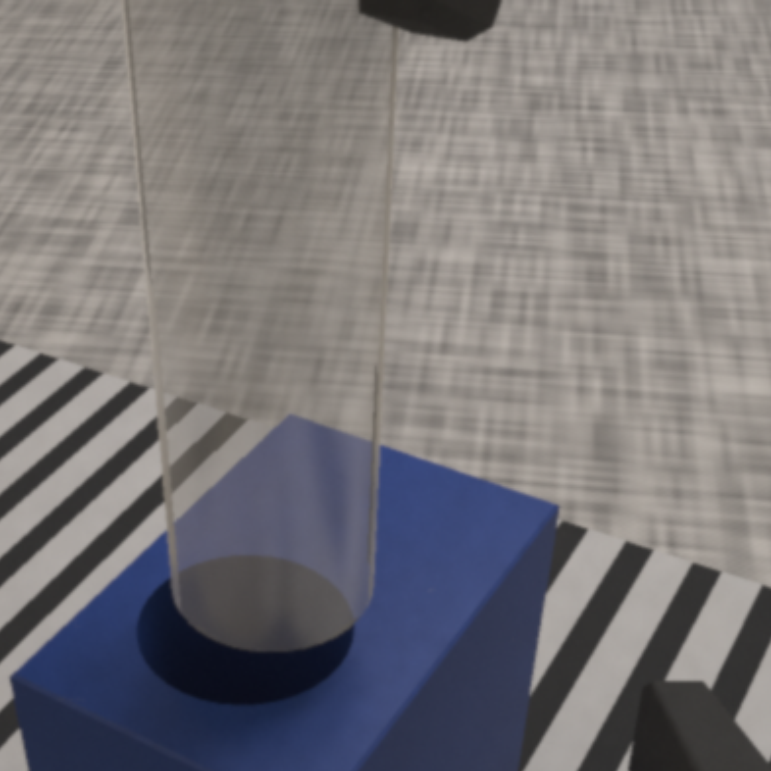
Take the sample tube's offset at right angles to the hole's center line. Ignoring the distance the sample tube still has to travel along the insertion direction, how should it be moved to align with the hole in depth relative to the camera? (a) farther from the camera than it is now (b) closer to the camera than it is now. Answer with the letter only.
a
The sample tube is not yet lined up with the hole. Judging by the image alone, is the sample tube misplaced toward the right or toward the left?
Toward the right
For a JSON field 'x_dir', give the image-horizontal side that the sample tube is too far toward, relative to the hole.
right
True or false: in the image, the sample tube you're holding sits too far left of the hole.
False
